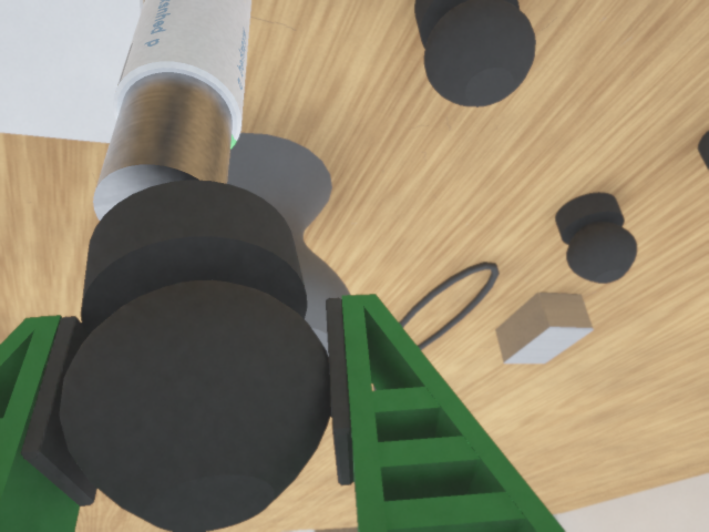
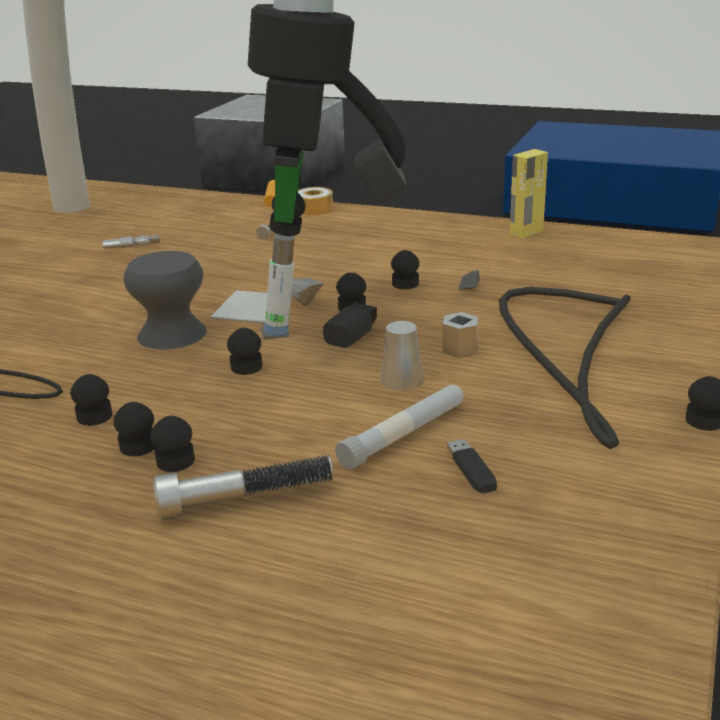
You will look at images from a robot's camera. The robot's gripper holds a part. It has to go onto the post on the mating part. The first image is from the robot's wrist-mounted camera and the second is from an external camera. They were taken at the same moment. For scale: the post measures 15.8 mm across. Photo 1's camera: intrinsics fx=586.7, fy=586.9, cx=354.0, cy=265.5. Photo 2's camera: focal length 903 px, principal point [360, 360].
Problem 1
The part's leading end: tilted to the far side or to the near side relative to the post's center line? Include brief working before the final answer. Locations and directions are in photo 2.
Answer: If it were straight, the part would be seen about 72° from end-on
It's seen about 63° from end-on
Its rear end leans 72 - 63 = 9° to the near side, so its leading end points to the far side
So: far side
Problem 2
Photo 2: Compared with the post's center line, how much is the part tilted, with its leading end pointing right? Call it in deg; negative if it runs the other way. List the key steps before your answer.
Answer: Leading end at [284, 228]
10 mm back along its center line: [286, 216]
If it were straight, that would be at [285, 215]
The difference has a component of 0.9 px right
At about 1.36 px/mm, that's 0.9 / 1.36 = 0.7 mm
Its rear end leans asin(0.7 / 10) = 4° that way, so its leading end points left
So: -4
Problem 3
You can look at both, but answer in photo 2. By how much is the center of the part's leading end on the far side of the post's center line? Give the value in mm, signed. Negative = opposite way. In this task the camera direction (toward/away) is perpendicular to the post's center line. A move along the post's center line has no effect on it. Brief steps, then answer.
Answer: Photo 2: leading end at [284, 228], post at [284, 237]
Photo 1: leading end at [196, 258], post at [160, 212]
Let g be the gap along the axis, d the offset away from photo 2's camera, and s the offset to the right in photo 2
s ≈ -0.3 mm
In photo 2 it looks 6.1 mm out along the axis: 0.95 g + 0.32 d = 6.1
In photo 1 it looks 5.0 mm across the axis (right is positive): -0.91 d - 0.42 s = 5.0
Solving: g = 8.2 mm, d = -5.4 mm
So: -5.4
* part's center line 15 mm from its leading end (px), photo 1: [202, 361]
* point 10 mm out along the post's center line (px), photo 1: [148, 273]
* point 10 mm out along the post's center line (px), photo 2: [285, 224]
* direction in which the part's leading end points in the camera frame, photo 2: [-0.19, 0.81, 0.56]
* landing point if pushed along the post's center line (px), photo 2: [283, 239]
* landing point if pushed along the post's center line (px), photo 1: [202, 210]
